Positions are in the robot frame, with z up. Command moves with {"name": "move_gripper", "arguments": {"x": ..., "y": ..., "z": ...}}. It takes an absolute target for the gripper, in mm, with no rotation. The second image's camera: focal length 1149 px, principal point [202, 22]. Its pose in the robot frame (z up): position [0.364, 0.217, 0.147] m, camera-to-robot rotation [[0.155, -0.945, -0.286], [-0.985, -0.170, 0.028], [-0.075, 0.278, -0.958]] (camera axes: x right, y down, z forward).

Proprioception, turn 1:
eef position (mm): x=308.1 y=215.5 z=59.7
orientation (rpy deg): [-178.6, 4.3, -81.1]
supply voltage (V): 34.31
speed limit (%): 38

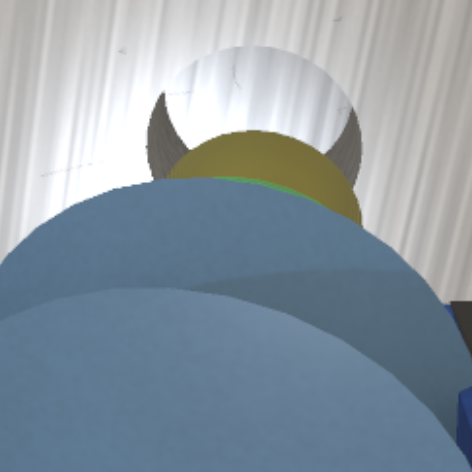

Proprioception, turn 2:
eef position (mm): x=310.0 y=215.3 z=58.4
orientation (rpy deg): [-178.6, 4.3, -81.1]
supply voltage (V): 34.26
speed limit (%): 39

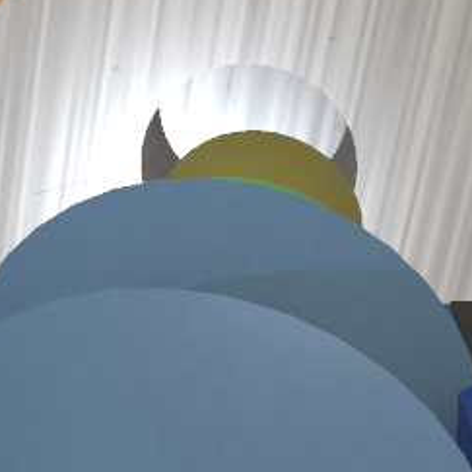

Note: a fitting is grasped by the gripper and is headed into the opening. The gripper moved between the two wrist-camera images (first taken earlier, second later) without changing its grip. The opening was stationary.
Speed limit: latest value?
39%
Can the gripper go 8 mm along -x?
{"name": "move_gripper", "arguments": {"x": 302.0, "y": 215.3, "z": 58.4}}
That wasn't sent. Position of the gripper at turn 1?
x=308.1 y=215.5 z=59.7
